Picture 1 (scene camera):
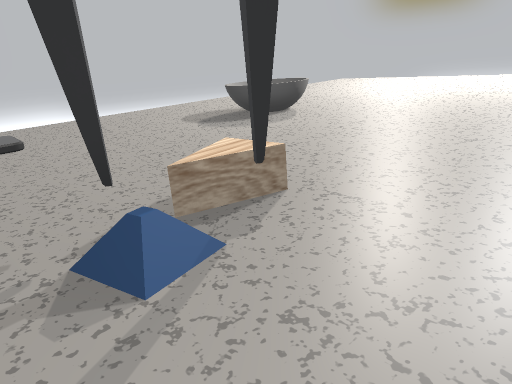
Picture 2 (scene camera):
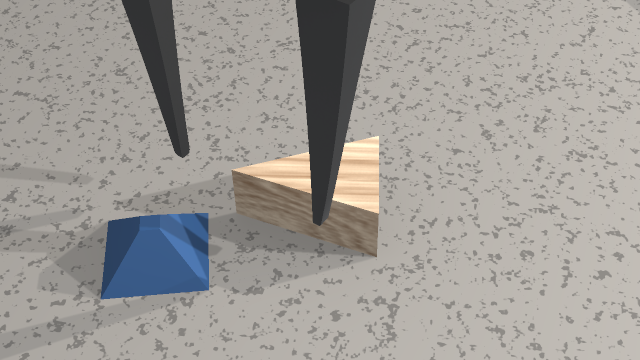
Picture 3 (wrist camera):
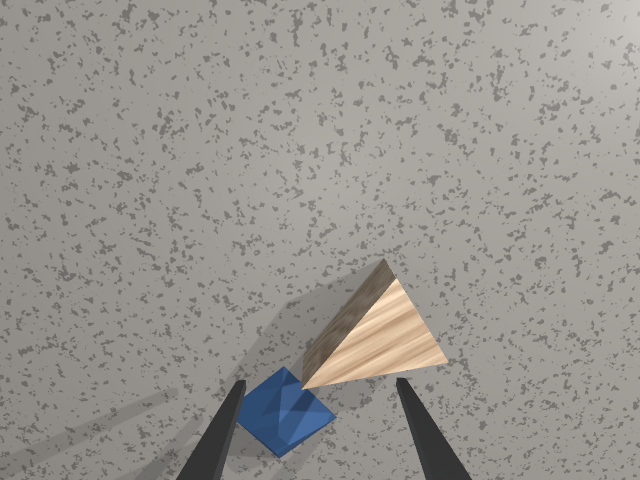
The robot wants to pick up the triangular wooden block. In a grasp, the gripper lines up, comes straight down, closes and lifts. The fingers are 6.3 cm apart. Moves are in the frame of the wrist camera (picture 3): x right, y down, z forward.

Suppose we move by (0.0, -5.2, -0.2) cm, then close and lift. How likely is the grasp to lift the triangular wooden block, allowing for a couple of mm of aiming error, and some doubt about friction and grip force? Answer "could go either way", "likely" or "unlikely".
unlikely

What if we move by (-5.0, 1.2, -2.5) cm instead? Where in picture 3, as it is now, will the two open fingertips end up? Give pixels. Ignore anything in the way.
(84, 450) and (266, 447)

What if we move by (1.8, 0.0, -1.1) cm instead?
(286, 396) and (450, 393)

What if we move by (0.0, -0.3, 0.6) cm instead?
(249, 370) and (393, 368)
